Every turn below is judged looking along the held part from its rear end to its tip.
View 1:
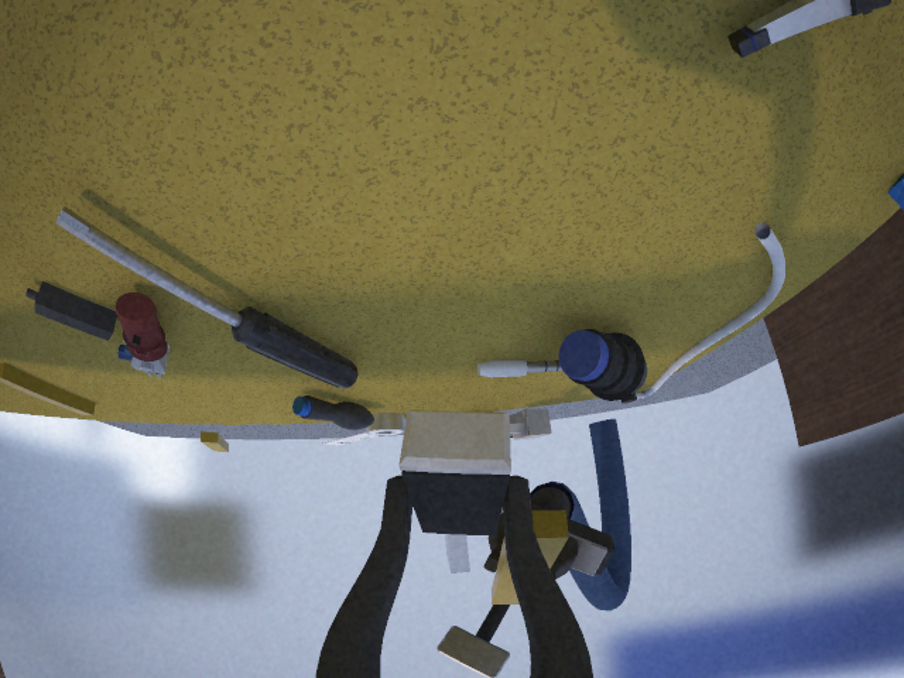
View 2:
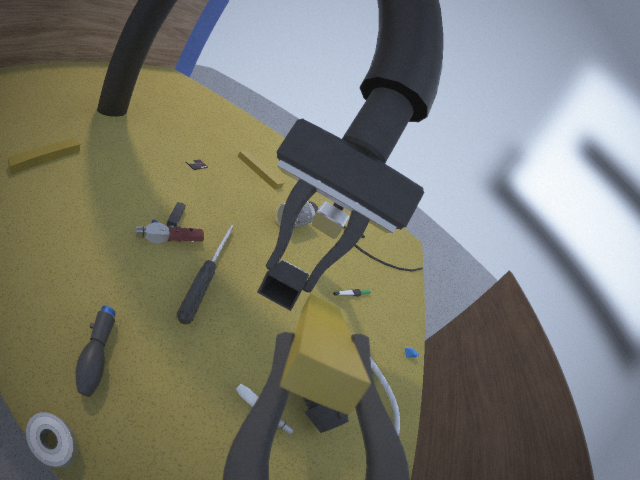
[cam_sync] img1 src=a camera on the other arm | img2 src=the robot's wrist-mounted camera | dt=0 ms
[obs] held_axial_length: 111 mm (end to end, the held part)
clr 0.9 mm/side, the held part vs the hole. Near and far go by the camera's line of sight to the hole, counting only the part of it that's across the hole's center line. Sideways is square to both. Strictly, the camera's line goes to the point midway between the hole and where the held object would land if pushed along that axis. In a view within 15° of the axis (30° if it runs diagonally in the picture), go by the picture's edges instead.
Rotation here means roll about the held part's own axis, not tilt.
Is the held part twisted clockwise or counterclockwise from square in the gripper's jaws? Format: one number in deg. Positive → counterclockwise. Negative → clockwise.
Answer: -26.5
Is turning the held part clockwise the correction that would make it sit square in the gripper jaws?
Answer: No
